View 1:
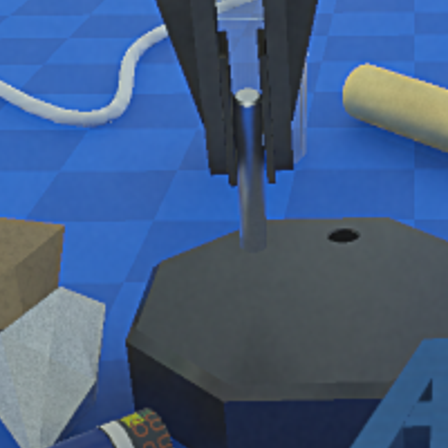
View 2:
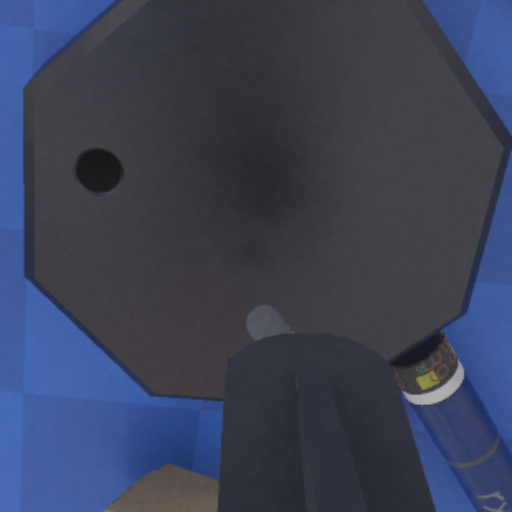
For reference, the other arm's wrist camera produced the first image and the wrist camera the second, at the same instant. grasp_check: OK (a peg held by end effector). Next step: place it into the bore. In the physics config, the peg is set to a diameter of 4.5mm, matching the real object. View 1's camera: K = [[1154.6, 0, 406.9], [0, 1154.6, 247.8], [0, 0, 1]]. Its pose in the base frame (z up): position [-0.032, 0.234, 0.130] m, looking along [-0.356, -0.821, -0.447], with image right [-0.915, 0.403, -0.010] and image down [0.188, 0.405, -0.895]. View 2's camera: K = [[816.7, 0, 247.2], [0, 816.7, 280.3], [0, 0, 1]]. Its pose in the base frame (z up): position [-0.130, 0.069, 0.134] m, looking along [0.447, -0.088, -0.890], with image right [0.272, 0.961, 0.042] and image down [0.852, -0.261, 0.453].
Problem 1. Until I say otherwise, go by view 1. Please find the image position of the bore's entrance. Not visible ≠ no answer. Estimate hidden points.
(343, 235)
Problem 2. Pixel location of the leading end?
(253, 246)
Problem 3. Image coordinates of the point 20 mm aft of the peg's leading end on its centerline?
(249, 153)
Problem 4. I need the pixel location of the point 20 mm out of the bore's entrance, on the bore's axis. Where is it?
(339, 138)
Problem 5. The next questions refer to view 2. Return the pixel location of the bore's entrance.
(98, 172)
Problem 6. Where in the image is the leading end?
(261, 319)
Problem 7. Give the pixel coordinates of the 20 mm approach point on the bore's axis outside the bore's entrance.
(75, 235)
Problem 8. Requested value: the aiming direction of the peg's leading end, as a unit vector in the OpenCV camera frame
[-0.31, -0.40, 0.86]
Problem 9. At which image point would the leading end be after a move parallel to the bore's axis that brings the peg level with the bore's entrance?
(257, 286)
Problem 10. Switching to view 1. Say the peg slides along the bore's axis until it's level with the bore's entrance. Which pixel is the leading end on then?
(257, 292)
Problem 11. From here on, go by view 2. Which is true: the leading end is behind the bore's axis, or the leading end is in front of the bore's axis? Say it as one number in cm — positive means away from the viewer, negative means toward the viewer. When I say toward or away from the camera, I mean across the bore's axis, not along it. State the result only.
1.46
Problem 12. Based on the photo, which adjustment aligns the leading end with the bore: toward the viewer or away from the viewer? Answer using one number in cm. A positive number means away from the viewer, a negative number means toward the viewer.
-1.46
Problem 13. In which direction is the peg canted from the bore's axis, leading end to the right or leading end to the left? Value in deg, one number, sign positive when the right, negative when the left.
-15
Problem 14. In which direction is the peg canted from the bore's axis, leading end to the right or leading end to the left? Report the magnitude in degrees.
15 degrees left
